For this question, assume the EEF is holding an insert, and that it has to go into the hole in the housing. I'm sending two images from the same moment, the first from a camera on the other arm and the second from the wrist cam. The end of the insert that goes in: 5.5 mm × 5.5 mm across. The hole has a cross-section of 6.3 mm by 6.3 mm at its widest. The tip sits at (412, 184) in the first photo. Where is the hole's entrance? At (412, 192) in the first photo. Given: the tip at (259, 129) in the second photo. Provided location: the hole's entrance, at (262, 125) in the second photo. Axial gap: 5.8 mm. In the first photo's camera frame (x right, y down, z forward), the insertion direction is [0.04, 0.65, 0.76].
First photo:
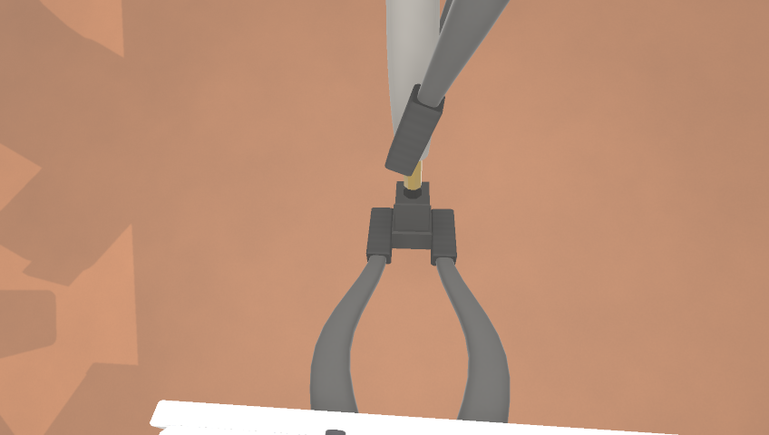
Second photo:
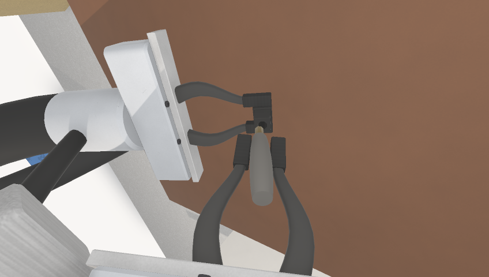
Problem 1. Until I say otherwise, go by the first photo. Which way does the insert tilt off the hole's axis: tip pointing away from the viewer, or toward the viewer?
toward

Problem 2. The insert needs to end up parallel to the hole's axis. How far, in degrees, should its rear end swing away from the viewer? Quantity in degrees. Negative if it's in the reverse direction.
-3.0

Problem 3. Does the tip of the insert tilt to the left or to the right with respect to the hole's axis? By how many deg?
1.1 degrees right

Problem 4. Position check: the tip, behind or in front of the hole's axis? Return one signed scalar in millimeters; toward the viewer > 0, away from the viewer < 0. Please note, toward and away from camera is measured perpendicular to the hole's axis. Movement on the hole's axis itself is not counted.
2.3

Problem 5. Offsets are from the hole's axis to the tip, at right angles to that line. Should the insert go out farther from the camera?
Yes
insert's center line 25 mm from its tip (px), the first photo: (412, 115)
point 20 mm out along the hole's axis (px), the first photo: (413, 144)
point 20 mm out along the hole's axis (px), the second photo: (262, 140)
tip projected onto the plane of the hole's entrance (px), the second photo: (259, 125)
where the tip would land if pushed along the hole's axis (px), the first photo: (412, 196)

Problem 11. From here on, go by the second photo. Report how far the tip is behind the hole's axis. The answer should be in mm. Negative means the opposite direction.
0.2
